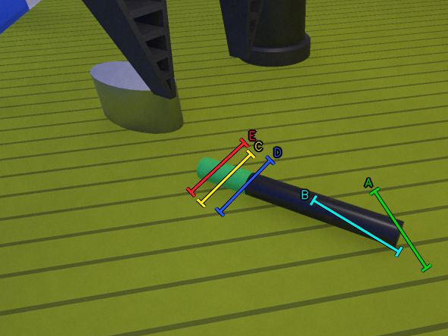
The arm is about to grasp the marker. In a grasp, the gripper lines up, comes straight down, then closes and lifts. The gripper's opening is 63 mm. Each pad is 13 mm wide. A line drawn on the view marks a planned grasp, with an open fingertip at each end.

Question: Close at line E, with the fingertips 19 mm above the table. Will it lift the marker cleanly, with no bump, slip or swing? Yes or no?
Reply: No
